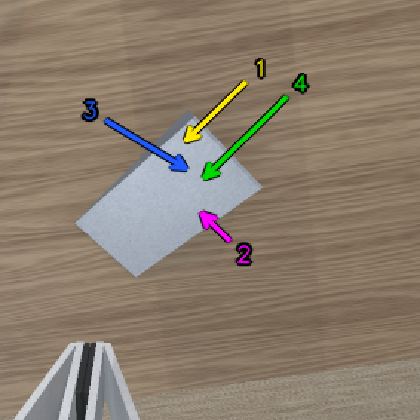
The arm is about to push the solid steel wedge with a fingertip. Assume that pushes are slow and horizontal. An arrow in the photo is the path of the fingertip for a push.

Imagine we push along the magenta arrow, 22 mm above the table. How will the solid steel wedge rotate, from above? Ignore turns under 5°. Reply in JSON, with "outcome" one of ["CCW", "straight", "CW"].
{"outcome": "straight"}
